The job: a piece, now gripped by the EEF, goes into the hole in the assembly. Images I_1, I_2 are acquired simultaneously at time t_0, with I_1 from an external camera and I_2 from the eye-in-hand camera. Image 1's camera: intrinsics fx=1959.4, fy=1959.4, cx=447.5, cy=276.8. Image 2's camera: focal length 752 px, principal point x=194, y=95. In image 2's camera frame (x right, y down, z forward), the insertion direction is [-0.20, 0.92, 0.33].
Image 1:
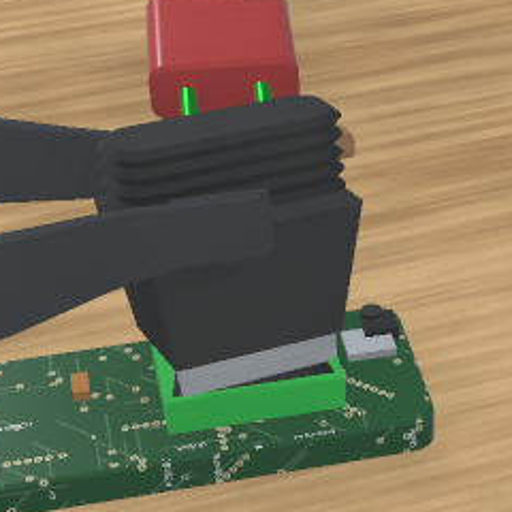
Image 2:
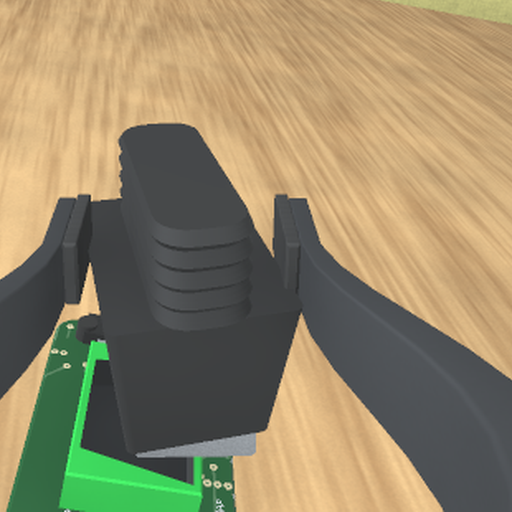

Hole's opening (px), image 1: x=246, y=353
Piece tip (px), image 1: x=242, y=359
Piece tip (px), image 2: x=178, y=404

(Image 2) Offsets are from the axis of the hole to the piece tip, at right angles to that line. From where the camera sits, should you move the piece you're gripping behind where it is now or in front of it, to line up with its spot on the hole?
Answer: Behind

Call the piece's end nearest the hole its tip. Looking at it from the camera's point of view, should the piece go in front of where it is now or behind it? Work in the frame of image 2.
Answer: behind
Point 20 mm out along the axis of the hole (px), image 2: x=160, y=325
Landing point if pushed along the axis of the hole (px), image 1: x=243, y=375

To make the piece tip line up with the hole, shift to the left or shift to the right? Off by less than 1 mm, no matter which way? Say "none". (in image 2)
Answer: Left
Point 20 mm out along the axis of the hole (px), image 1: x=239, y=273
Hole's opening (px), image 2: x=141, y=408
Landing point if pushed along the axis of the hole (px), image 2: x=175, y=420

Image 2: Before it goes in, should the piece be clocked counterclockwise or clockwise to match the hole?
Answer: clockwise

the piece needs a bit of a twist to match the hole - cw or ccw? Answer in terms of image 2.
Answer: cw

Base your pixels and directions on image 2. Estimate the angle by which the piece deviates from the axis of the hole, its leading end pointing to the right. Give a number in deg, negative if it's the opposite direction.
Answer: 11

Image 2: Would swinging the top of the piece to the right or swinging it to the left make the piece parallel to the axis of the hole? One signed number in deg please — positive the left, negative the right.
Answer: -11
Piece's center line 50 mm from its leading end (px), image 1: x=219, y=122

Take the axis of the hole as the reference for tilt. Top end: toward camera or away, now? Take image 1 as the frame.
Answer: away

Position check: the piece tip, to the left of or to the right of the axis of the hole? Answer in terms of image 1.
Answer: Left

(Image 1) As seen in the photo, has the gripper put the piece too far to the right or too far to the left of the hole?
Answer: It has put it too far to the left.
